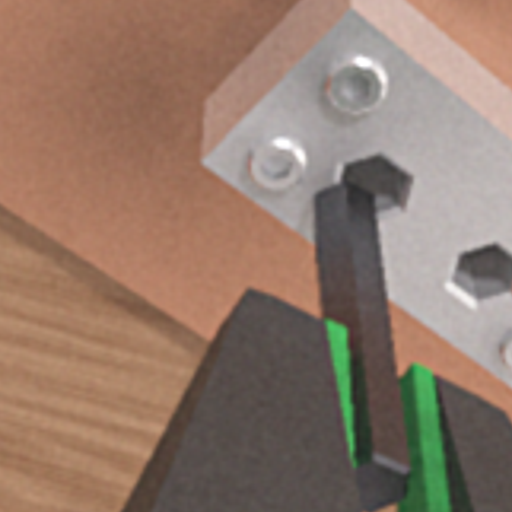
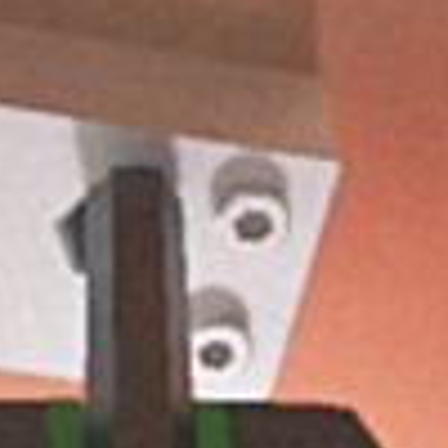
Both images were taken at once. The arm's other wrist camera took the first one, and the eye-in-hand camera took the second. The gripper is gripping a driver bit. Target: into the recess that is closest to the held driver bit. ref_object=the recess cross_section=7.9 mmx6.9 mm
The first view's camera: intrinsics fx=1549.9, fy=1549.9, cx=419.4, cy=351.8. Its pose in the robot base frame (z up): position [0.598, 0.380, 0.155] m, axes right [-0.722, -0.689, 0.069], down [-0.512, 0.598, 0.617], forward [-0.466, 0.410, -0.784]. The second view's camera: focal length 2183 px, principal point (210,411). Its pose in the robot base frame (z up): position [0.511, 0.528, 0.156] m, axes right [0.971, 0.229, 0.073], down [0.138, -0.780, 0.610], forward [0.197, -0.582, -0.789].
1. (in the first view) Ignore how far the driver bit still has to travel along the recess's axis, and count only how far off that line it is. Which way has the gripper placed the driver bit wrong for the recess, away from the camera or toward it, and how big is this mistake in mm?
Away from the camera, 1.7 mm.

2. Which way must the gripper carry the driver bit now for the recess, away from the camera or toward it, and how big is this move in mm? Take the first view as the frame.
Toward the camera, 1.7 mm.
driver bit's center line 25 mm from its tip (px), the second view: (139,401)

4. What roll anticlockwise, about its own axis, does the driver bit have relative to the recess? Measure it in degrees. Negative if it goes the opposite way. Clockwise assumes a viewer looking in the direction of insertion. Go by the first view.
10

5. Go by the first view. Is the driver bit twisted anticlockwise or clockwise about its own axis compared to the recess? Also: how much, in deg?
anticlockwise, 10 deg
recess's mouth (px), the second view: (113,234)
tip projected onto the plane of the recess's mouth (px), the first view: (343,204)
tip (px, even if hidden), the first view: (343,206)
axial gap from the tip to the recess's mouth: 0.3 mm
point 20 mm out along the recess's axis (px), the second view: (124,393)
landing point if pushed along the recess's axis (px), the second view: (134,198)
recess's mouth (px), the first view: (371,189)
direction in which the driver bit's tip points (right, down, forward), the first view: [-0.10, -0.63, 0.77]

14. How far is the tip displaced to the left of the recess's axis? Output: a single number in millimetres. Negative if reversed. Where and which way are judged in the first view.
3.1

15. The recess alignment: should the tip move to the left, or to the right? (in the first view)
right
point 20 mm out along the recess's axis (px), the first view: (380,301)
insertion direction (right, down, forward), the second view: [-0.07, -0.61, 0.79]
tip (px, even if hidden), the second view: (135,199)

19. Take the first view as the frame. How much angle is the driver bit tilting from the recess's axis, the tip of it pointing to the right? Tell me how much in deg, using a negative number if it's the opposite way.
-2

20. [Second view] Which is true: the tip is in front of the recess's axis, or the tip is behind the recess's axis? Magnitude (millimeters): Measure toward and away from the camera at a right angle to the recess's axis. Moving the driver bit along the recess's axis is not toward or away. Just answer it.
in front, 3.0 mm

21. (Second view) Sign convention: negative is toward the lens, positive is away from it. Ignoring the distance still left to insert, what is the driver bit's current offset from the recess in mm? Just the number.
-3.0
